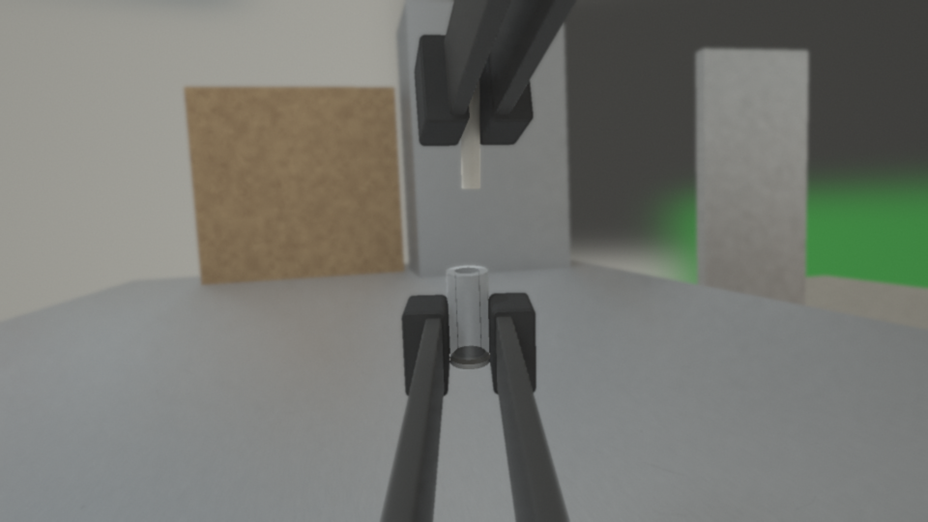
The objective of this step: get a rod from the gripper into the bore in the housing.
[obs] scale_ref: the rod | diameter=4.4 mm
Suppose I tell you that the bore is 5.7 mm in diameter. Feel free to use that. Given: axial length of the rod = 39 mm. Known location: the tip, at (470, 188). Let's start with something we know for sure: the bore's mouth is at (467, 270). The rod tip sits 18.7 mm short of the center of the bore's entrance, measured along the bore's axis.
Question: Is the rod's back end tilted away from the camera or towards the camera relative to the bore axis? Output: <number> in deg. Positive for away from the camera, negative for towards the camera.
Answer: 0
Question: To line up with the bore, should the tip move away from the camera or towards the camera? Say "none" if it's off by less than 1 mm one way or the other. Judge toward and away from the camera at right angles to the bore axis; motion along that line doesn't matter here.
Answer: towards
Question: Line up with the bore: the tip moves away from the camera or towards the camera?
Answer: towards
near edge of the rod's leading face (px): (471, 189)
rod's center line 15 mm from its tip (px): (470, 122)
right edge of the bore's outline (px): (479, 270)
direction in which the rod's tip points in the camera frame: [0.01, 0.97, 0.24]
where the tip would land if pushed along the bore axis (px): (473, 265)
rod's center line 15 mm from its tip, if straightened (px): (468, 122)
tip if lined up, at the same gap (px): (464, 190)
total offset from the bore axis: 5.3 mm
